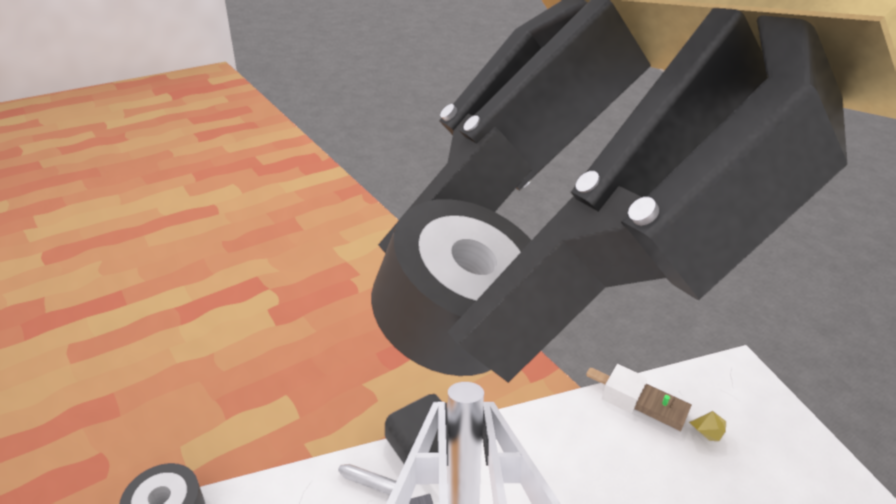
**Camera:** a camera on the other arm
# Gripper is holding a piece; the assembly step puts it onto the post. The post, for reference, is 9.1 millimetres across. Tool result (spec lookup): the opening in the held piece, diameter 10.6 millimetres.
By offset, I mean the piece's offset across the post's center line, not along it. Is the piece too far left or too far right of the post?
left

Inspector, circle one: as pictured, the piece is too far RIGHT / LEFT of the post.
Left

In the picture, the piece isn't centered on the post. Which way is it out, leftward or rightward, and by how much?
Leftward, 5.5 mm

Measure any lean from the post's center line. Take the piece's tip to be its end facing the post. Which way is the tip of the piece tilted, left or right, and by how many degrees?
Left, 19 degrees

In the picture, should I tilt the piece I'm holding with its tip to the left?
No

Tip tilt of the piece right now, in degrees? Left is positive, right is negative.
+19°

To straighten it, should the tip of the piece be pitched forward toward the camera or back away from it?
The tip should be pitched forward toward the camera.

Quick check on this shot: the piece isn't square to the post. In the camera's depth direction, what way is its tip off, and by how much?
Away from the camera, 22°

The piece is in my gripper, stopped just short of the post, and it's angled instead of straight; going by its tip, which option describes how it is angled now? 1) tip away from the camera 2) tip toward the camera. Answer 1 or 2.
1

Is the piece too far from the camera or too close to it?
Too close to the camera, by 1.8 mm.
